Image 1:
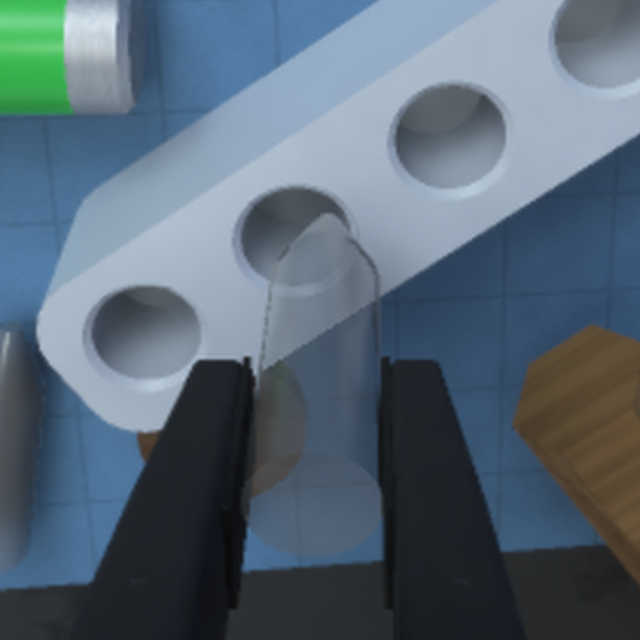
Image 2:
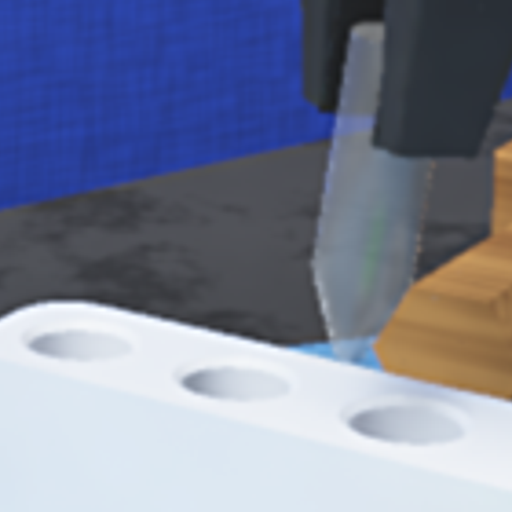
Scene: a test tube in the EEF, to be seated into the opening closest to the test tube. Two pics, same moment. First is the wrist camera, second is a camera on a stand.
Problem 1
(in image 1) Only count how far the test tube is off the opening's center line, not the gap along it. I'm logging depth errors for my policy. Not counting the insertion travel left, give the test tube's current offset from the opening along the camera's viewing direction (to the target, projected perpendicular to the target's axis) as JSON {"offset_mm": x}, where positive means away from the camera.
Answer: {"offset_mm": -9.0}

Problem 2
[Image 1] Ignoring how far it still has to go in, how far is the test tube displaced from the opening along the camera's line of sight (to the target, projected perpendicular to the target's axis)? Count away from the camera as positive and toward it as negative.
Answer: -9.0 mm

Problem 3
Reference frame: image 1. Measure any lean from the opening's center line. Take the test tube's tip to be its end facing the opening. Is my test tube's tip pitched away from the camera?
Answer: No.

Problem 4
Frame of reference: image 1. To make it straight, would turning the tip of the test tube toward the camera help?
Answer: No

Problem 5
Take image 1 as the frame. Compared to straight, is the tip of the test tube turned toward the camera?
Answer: Yes

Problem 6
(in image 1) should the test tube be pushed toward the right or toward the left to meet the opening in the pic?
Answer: toward the left

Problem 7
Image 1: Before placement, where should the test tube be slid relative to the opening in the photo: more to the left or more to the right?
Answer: It should be slid more to the left.

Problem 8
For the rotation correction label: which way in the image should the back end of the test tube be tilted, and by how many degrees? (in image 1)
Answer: Right, 5°
